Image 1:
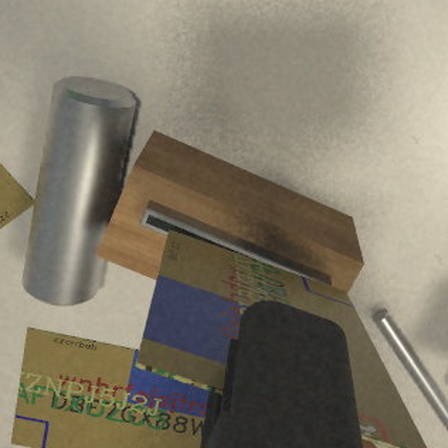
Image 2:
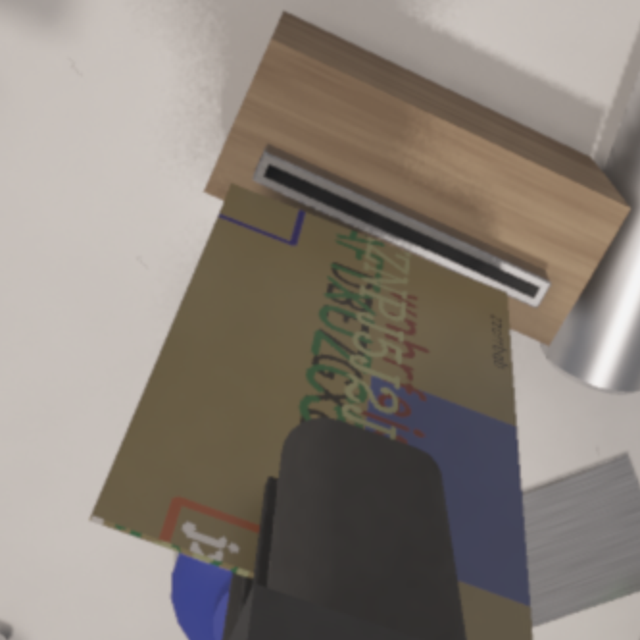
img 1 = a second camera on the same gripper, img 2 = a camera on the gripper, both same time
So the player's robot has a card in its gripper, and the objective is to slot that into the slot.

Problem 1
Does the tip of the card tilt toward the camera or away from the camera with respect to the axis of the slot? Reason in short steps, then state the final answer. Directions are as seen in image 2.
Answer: If it were straight, the card would be seen about 20° from end-on
It's seen about 28° from end-on
Its rear end leans 28 - 20 = 8° away from the camera, so its tip points toward the camera
Answer: Toward

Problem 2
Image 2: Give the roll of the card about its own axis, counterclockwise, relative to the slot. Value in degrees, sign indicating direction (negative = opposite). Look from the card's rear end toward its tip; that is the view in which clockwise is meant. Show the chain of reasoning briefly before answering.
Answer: Across its tip, its midline runs from (237, 187) to (499, 290)
Matched to the slot, that would run from (240, 180) to (495, 296)
So it's rolled about 3° counterclockwise
Answer: +3

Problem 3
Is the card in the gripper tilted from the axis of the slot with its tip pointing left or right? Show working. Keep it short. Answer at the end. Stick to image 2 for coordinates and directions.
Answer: Tip at (370, 239)
50 mm back along its center line: (345, 406)
If it were straight, that would be at (375, 360)
The difference has a component of 34.8 px left
At about 7.15 px/mm, that's 34.8 / 7.15 = 4.9 mm
Its rear end leans asin(4.9 / 50) = 6° that way, so its tip points right
Answer: Right
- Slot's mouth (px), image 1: (237, 256)
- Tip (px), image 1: (258, 262)
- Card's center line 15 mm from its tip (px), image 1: (262, 279)
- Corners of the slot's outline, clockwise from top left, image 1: (149, 214), (325, 288), (321, 296), (145, 222)
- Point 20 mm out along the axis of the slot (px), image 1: (233, 289)
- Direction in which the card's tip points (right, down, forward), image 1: [-0.09, -0.21, 0.97]
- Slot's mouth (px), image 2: (404, 232)
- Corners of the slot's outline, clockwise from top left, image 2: (268, 163), (541, 287), (534, 299), (262, 176)
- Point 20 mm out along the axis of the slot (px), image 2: (409, 272)
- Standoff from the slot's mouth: 3.8 mm
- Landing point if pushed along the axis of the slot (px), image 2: (370, 232)
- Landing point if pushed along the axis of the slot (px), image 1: (259, 256)
